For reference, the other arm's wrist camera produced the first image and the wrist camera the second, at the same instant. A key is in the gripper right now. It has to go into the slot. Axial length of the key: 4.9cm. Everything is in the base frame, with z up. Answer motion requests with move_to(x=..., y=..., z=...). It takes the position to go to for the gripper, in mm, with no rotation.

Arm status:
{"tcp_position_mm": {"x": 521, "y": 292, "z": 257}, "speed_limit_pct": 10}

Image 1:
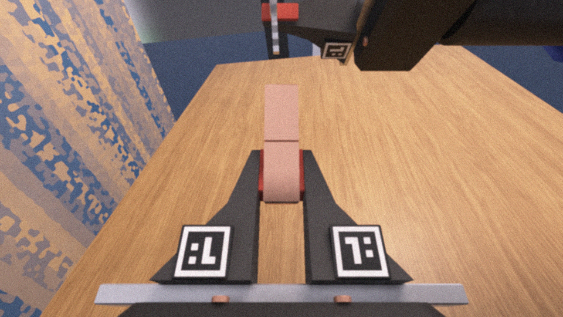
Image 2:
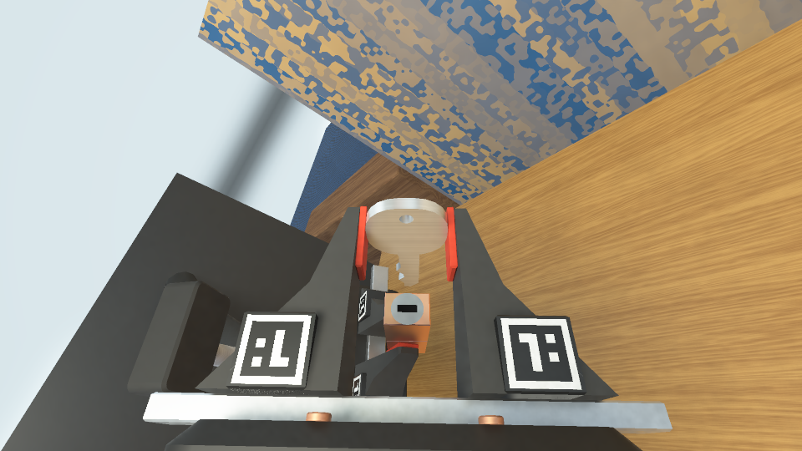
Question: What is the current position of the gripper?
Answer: {"x": 521, "y": 292, "z": 257}
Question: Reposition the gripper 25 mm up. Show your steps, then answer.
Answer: Now at {"x": 521, "y": 292, "z": 257}
Move by {"x": 0, "y": 0, "z": 25}
x: 521 + 0 = 521
y: 292 + 0 = 292
z: 257 + 25 = 282
=> move_to(x=521, y=292, z=282)
